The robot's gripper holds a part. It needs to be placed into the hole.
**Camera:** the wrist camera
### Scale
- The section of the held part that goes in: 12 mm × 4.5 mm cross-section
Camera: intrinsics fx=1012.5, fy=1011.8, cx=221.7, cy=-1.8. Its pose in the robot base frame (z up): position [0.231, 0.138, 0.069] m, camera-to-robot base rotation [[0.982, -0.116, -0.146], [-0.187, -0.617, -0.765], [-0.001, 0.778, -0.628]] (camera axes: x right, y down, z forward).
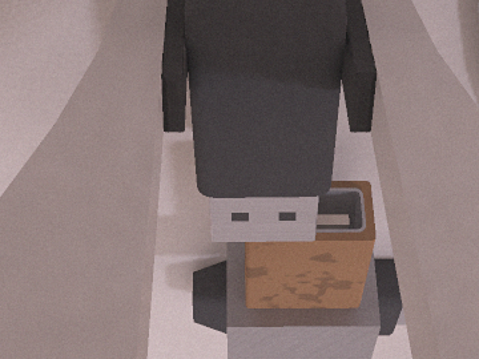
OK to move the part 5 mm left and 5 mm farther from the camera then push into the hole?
Not yet. That move goes the wrong way. Swing the part's back end 4.2 degrees closer to the camera, pivoting on its tip. Move the part 5 mm right and 5 mm farther from the camera. Then guide it straight in.
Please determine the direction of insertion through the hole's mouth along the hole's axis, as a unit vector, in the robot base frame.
[-0.17, -0.98, 0.00]
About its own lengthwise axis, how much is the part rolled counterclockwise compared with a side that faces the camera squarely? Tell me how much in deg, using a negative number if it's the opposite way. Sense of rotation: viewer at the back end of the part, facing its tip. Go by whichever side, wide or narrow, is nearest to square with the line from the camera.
+1.9
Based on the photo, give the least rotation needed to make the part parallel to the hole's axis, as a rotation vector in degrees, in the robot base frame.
[4, -1, -1]
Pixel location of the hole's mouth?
(309, 210)
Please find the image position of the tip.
(262, 225)
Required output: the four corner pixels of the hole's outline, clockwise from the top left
(257, 191), (359, 191), (363, 229), (258, 229)
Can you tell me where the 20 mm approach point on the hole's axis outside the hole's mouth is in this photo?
(320, 123)
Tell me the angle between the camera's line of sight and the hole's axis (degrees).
27.3 degrees
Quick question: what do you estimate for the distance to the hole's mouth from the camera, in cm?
12.7 cm
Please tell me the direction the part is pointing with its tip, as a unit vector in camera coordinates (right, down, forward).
[0.02, 0.68, 0.73]
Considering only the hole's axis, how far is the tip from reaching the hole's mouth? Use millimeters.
4 mm
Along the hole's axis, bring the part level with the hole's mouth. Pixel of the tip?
(262, 239)
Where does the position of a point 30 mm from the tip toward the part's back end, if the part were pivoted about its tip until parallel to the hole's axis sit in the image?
(269, 80)
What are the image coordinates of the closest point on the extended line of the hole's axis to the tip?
(311, 195)
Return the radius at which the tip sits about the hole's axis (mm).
7 mm
